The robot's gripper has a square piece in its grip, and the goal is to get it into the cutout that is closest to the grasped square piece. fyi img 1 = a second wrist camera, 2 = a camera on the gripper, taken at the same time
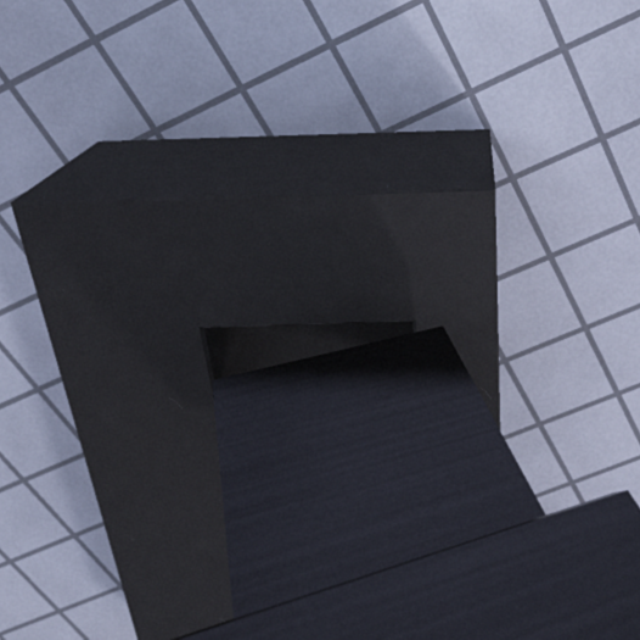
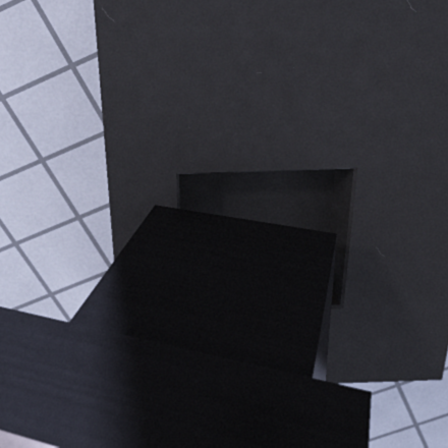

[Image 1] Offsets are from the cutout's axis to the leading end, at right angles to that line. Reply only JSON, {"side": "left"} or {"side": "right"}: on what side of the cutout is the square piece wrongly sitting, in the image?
{"side": "right"}

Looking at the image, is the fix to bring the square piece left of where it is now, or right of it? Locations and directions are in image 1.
The fix is to bring it left.

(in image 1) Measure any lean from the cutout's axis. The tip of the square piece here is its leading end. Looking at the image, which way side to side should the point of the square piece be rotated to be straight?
Right

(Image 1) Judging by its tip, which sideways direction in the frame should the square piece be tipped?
Right

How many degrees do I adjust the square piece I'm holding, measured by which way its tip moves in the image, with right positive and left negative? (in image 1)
20°

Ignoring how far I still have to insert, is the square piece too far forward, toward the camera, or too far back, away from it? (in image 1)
It's too far forward.
